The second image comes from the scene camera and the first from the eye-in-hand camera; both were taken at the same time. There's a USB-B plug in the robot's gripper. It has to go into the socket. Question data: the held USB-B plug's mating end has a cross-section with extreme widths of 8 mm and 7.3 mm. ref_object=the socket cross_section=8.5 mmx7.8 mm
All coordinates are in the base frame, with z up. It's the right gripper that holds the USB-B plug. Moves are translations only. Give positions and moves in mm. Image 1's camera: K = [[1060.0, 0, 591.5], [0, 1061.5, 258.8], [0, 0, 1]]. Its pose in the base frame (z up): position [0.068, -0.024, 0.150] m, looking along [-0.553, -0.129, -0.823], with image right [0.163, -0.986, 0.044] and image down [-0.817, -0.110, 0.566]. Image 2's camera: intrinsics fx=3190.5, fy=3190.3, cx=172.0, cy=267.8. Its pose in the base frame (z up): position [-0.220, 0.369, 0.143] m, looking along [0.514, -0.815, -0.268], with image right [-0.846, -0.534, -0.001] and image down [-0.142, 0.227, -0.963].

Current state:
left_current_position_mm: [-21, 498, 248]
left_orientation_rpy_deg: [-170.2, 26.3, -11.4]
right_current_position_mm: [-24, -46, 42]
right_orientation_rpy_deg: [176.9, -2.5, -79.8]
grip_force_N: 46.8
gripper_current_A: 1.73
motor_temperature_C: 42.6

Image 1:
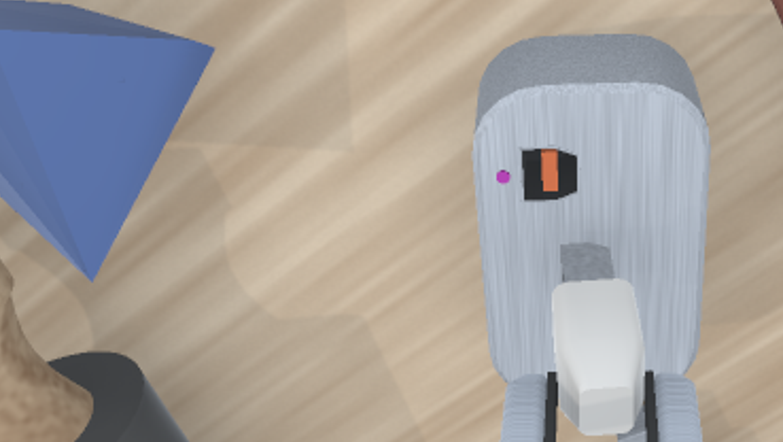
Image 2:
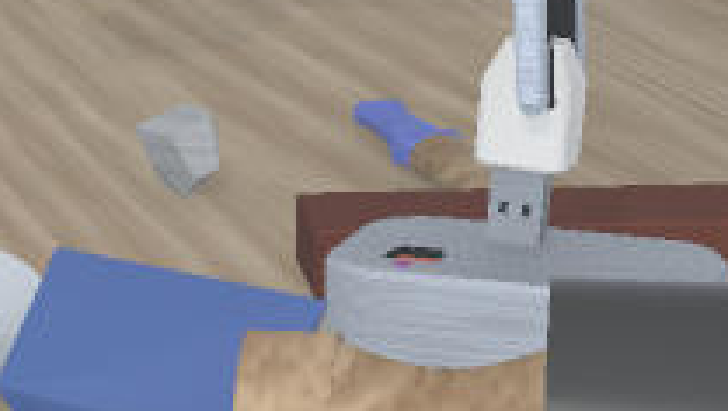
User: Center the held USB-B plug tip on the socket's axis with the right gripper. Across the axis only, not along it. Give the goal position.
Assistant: [-11, -39, 42]

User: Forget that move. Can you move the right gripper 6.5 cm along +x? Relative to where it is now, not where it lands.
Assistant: [65, 0, 0]
